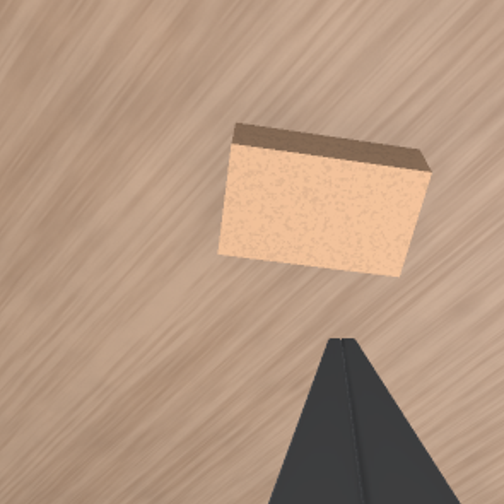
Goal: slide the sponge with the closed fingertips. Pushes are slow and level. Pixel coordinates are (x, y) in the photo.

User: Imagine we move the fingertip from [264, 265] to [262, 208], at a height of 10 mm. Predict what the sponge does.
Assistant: It slides, and turns clockwise by about 20° (seen from above).
